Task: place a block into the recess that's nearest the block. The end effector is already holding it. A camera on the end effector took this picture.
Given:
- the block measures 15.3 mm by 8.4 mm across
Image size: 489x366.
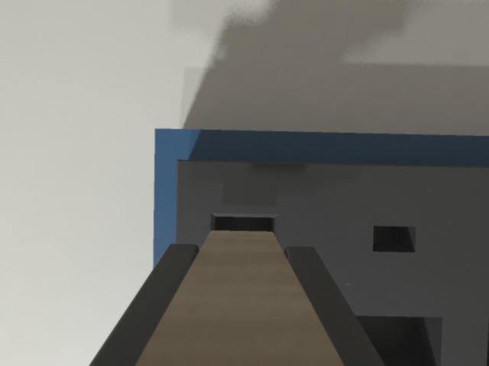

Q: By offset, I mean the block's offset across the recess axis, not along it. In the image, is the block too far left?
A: Yes
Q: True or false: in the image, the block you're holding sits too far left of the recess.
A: True
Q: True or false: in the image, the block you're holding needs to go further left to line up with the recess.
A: False
